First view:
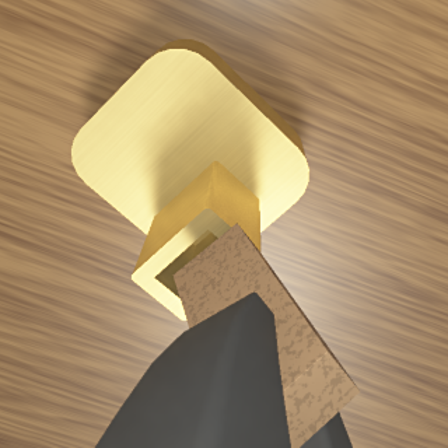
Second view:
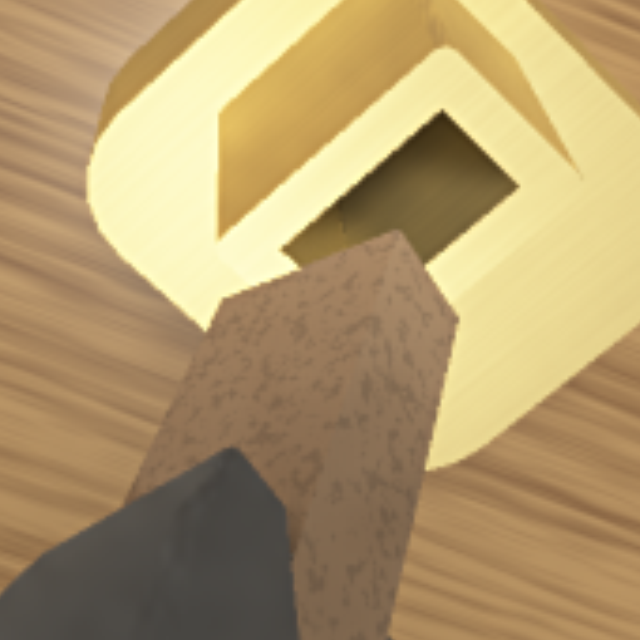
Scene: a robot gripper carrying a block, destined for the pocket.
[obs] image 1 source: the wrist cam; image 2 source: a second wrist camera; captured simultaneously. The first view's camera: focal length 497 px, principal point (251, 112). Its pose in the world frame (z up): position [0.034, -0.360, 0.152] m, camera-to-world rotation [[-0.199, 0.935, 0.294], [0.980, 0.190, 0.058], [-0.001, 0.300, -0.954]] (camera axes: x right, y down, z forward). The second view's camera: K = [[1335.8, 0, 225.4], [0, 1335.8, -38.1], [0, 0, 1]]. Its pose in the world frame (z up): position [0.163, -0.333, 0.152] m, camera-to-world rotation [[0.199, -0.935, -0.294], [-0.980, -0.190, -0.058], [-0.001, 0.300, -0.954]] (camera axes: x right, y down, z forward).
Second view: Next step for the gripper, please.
Swing the block's tail end 18.3° right and 3.8° to the near side, pivoting on its tip. Twist it 10.2° counterclockwise, as seen from its tail end. Move the block 6.8 mm right and 4.0 mm to the near side. Then push it straight in.
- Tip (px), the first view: (217, 262)
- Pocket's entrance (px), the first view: (195, 266)
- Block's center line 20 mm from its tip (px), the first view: (240, 308)
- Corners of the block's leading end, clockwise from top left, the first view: (173, 275), (236, 222), (259, 250), (197, 302)
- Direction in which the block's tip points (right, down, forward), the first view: [-0.29, -0.16, 0.94]
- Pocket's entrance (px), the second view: (399, 218)
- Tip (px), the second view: (337, 307)
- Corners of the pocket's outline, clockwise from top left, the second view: (278, 249), (442, 108), (521, 186), (358, 322)
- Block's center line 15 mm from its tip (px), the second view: (293, 431)
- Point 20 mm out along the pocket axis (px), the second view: (432, 347)
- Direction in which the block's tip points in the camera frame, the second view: [0.30, -0.40, 0.87]
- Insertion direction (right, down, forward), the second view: [0.00, -0.30, 0.95]
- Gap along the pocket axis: 6.0 mm
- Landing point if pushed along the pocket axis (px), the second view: (331, 270)
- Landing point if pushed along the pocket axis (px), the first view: (218, 248)

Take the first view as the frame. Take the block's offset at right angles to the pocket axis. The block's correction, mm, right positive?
-4.9 mm
